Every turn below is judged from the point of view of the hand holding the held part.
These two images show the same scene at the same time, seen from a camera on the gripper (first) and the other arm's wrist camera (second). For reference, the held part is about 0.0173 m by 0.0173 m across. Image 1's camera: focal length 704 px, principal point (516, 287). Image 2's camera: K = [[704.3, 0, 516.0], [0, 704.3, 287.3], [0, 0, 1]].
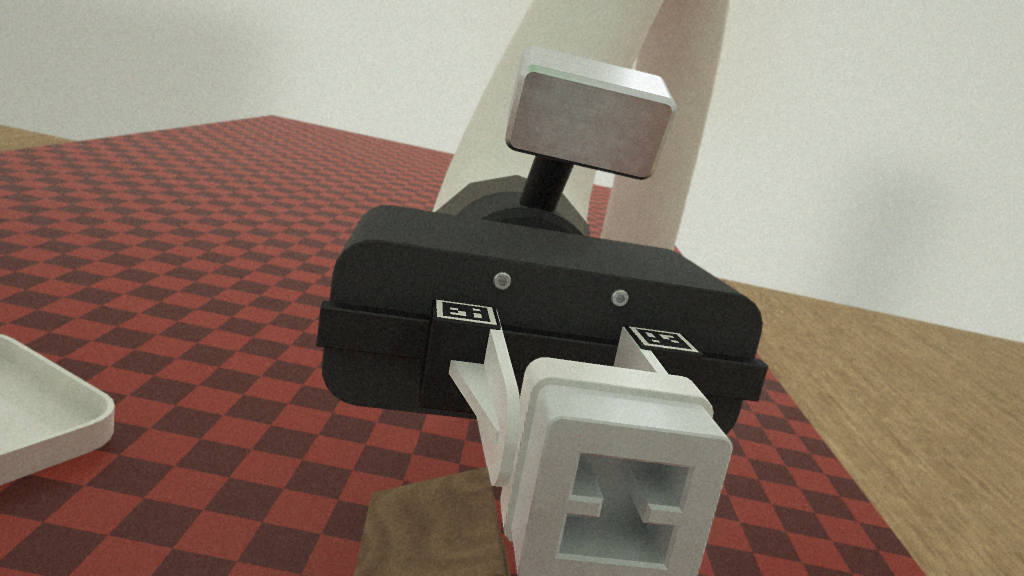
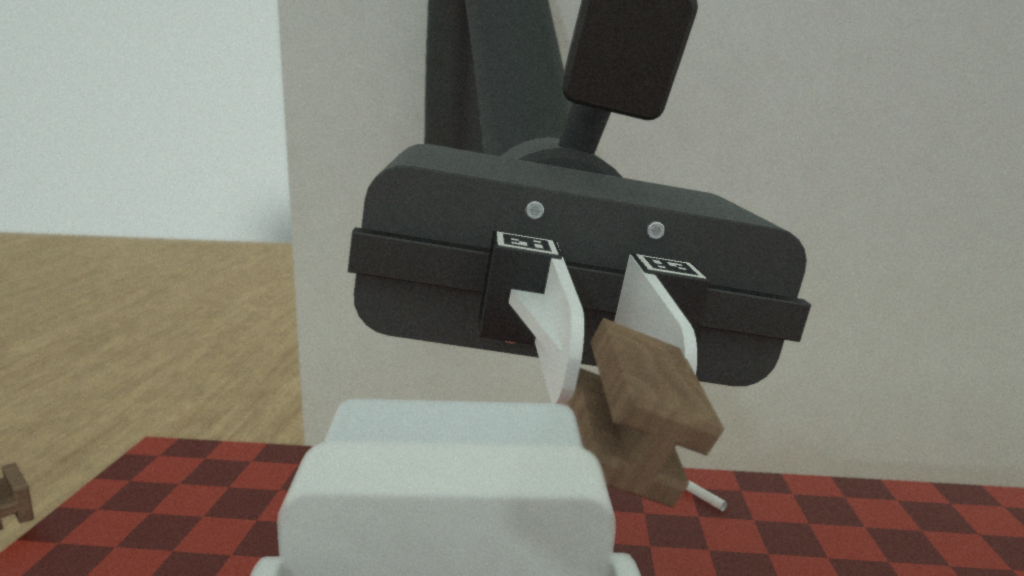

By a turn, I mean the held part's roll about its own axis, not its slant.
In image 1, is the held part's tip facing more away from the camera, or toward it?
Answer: Away

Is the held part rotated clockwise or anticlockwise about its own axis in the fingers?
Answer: Anticlockwise

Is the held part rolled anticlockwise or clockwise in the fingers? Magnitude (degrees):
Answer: Anticlockwise, 14°
